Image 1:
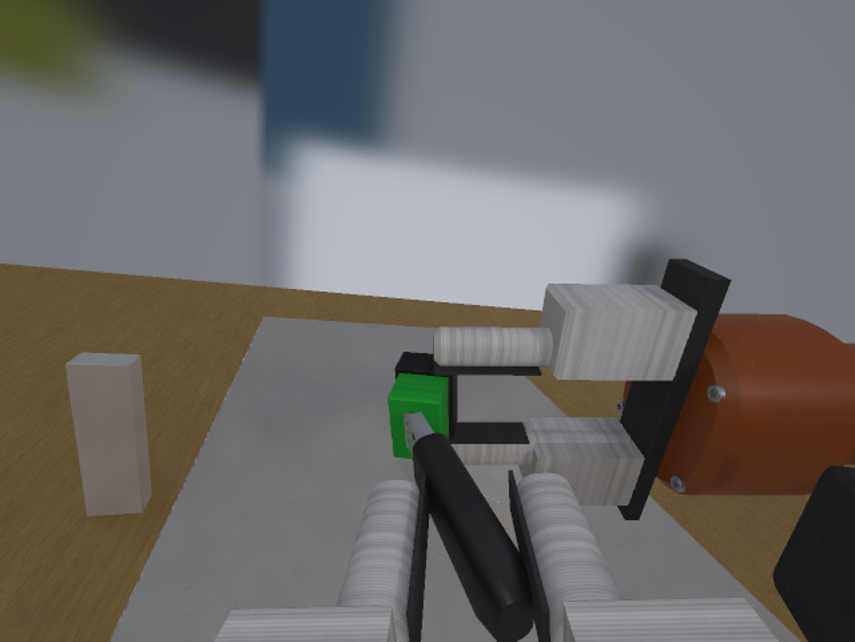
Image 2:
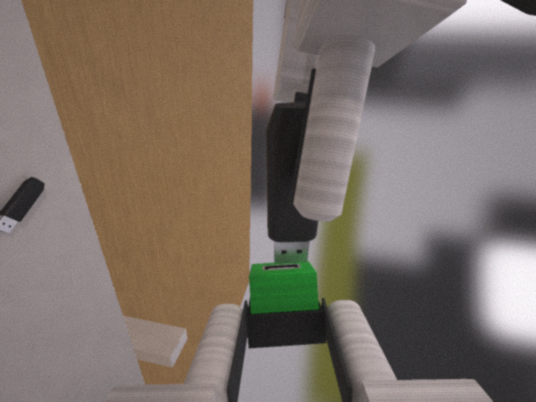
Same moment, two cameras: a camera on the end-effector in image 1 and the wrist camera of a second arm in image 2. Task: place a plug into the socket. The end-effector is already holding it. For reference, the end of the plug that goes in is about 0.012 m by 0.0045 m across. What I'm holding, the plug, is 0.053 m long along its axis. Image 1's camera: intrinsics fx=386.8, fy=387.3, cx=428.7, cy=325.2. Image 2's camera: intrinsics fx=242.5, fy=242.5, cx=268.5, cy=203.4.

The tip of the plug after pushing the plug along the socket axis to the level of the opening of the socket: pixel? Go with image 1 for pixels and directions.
[417, 423]
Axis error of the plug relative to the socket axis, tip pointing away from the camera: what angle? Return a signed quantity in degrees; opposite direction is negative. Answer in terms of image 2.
32.4
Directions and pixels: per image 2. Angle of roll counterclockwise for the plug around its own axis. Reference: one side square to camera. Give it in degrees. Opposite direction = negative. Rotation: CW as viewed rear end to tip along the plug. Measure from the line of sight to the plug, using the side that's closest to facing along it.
8.7
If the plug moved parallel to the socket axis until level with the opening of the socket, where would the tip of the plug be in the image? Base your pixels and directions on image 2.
[290, 266]
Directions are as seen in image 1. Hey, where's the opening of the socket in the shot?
[415, 432]
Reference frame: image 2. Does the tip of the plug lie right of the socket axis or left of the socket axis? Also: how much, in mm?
right, 3 mm
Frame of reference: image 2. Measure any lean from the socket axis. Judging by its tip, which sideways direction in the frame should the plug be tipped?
Right
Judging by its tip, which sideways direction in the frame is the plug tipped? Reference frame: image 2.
Left
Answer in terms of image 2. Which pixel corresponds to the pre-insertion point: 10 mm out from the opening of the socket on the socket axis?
[279, 239]
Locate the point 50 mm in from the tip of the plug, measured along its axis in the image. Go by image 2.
[298, 117]
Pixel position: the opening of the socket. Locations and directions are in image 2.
[281, 266]
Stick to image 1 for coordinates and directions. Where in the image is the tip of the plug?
[415, 430]
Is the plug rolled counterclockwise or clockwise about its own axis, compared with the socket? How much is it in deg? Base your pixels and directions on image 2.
counterclockwise, 0.4°
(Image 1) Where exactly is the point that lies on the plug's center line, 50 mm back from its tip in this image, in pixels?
[507, 603]
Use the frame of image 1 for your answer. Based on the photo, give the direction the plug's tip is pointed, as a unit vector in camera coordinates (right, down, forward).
[-0.35, -0.37, 0.86]
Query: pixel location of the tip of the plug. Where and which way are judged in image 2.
[290, 258]
